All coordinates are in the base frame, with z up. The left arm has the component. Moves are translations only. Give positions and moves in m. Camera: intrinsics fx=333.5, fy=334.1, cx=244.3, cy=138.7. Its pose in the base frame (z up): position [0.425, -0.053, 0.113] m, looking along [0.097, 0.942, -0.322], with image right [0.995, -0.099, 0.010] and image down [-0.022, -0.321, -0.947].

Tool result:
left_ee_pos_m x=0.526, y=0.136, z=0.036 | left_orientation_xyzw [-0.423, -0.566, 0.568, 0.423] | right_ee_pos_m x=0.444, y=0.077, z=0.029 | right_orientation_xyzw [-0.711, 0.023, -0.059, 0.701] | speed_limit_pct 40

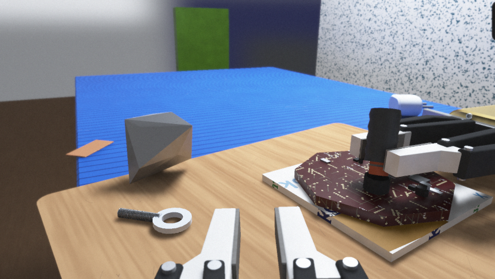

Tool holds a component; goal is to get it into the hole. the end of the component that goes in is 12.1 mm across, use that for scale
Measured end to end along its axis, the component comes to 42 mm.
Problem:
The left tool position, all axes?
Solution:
x=0.526, y=0.136, z=0.036

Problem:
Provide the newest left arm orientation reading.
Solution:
[-0.423, -0.566, 0.568, 0.423]

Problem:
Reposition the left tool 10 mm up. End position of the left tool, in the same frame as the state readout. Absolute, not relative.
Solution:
x=0.526, y=0.136, z=0.046
